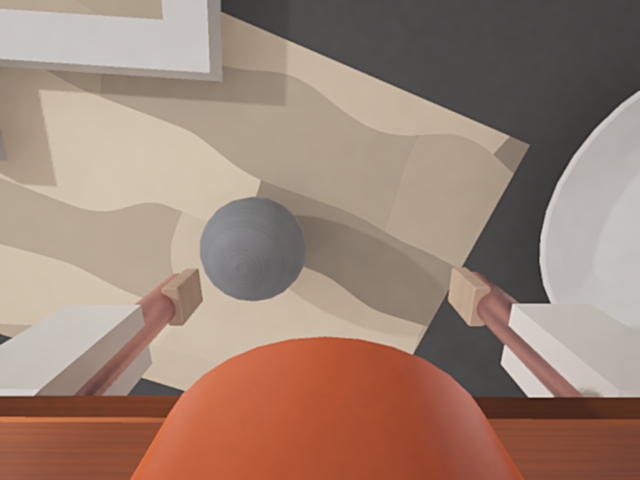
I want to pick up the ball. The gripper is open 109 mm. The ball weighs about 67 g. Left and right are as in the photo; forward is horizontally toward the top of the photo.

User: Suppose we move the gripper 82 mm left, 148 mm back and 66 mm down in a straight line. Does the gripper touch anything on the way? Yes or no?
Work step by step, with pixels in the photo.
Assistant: Path of the gripper's tip: (324, 284) to (220, 418)
Height above the table: 73 mm to 7 mm
Nothing is in the way.
Answer: No
